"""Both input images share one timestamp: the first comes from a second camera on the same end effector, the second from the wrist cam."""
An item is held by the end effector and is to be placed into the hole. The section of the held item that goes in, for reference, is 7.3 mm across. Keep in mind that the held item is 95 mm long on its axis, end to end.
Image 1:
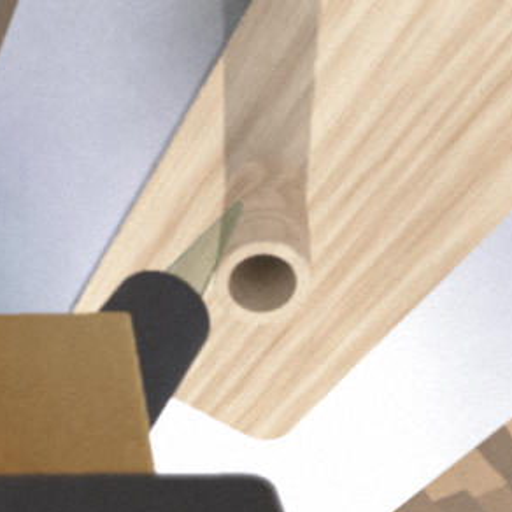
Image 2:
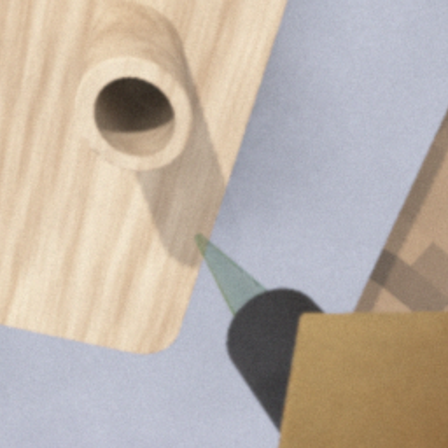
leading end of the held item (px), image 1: (238, 205)
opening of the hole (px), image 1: (261, 284)
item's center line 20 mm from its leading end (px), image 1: (194, 268)
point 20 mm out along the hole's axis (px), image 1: (259, 350)
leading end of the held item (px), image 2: (198, 238)
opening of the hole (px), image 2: (135, 118)
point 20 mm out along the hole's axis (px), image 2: (132, 170)
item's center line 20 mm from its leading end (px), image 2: (242, 292)
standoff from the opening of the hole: 6.7 mm
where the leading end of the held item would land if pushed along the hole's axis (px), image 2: (196, 219)
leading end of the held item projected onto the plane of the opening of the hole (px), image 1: (240, 187)
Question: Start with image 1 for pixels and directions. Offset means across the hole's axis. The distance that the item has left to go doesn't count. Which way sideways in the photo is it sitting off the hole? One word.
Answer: left
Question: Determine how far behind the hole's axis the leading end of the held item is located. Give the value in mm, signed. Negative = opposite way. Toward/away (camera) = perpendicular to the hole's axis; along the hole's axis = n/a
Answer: -17.0
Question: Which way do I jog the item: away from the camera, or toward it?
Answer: away
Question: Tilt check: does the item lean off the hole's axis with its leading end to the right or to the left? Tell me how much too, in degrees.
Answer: 15 degrees right
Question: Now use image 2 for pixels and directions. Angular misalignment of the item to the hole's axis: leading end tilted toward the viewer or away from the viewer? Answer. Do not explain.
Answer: away
